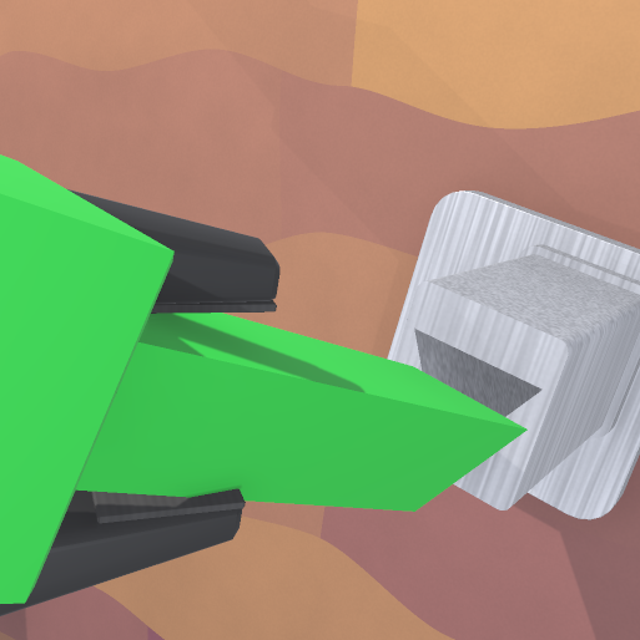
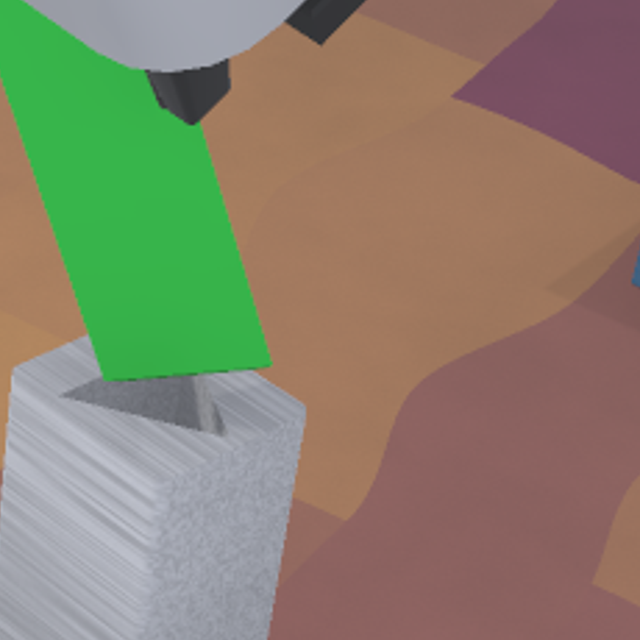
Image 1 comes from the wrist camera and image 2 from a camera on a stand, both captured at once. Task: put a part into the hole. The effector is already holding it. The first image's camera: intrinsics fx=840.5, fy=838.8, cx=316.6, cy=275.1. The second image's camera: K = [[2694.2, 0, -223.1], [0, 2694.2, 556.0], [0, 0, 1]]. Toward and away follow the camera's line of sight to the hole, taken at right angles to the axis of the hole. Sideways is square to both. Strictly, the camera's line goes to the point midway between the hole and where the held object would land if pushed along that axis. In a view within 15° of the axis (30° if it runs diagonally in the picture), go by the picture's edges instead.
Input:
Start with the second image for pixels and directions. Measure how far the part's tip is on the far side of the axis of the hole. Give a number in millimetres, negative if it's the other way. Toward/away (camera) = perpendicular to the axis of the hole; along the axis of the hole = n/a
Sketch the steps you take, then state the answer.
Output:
The second image: leading end at (201,350), hole at (158,390)
The first image: leading end at (453,435), hole at (463,394)
Let g be the gap along the axis, d the offset away from the second image's camera, and s the offset to the right in the second image
s ≈ 5.6 mm
In the second image it looks 6.6 mm out along the axis: 0.83 g + 0.56 d = 6.6
In the first image it looks 5.1 mm out along the axis: 0.48 g - 0.86 d + 0.15 s = 5.1
Solving: g = 8.2 mm, d = -0.4 mm
Answer: -0.4
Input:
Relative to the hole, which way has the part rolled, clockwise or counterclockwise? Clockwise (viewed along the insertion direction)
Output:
counterclockwise
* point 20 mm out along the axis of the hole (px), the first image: (412,421)
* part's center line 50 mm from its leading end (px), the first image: (255,398)
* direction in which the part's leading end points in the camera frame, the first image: [0.65, 0.24, 0.72]
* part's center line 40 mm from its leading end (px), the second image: (128,120)
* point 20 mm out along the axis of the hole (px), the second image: (172,278)
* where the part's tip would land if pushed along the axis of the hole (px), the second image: (195,395)
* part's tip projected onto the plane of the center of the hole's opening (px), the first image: (472,423)
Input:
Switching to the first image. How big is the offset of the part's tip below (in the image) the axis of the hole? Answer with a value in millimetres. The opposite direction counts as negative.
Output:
5.4
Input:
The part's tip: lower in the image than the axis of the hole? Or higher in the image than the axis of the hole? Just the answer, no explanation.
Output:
lower
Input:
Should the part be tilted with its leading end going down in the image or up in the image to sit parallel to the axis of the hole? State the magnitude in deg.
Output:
up, 21°
